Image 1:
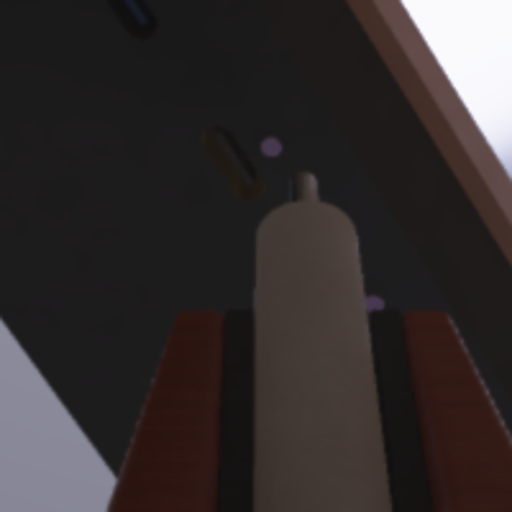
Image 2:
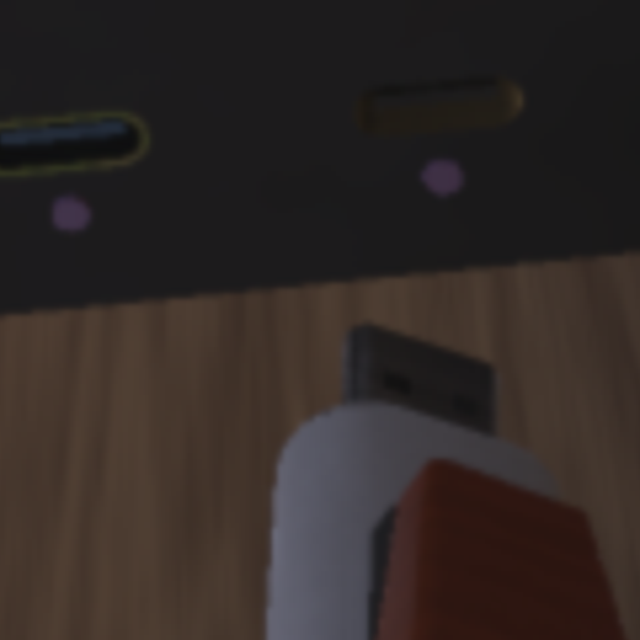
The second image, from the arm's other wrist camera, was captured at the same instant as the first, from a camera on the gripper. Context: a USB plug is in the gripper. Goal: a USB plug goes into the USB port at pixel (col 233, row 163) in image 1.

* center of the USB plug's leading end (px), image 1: (304, 210)
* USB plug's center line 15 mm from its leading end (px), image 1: (312, 344)
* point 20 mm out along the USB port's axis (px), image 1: (204, 313)
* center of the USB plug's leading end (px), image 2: (420, 355)
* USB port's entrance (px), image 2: (438, 106)
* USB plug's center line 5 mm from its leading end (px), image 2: (420, 440)
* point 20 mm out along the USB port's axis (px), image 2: (473, 406)
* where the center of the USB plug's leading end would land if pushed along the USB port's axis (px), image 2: (408, 223)
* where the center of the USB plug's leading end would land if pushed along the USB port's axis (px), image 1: (309, 149)
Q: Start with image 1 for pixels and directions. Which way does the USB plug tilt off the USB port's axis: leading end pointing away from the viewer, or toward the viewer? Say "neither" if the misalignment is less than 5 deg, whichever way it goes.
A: neither
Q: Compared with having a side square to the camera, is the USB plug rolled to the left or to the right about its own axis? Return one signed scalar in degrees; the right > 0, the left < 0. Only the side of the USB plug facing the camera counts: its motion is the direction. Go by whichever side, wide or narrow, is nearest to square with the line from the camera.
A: 0
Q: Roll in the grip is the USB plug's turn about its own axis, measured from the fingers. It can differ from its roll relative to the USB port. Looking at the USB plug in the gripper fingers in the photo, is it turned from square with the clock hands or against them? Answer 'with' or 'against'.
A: against
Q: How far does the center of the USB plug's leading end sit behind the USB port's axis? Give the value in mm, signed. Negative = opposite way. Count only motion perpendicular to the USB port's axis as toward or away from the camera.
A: -3.0
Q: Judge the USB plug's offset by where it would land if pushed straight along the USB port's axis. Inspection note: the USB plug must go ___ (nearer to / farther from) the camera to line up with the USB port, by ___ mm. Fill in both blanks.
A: Farther from, 3.0 mm
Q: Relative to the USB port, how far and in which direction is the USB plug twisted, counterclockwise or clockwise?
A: It's twisted 28° clockwise.
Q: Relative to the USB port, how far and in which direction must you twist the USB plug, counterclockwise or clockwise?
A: Twist it 28° counterclockwise.
